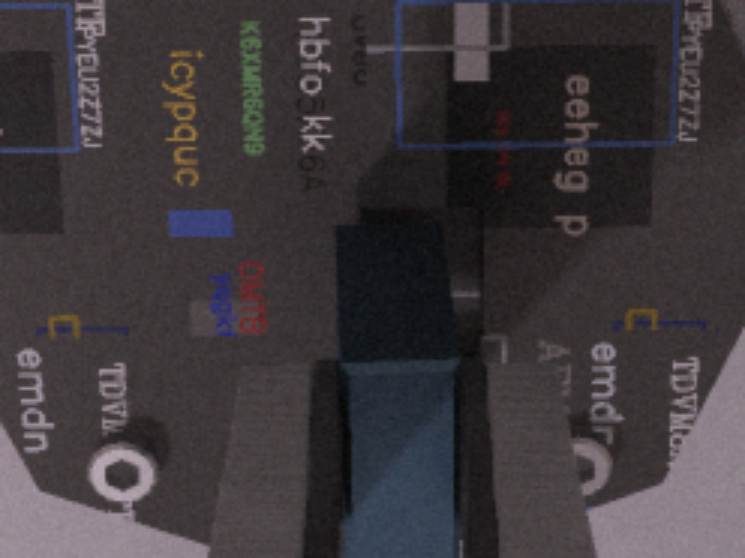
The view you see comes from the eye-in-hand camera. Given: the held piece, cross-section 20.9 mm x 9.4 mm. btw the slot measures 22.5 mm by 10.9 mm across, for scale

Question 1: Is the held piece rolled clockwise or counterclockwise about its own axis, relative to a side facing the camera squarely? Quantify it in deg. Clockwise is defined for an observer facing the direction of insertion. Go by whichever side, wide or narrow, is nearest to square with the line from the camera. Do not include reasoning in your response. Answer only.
Clockwise, 4°
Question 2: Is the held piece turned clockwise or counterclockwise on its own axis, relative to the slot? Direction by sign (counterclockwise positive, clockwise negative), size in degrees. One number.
0
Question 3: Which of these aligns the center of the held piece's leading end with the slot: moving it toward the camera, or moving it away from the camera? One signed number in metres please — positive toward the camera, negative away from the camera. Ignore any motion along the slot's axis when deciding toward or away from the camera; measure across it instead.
-0.0006
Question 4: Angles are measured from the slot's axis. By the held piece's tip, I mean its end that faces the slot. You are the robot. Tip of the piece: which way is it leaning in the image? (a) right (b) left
b
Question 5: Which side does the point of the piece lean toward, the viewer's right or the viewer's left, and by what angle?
The viewer's left, 3°
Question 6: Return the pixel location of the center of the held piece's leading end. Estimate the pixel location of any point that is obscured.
(389, 322)
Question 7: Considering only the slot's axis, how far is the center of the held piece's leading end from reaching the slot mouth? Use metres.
0.0014 m
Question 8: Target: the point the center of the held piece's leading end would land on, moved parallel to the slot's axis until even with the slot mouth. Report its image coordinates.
(389, 313)
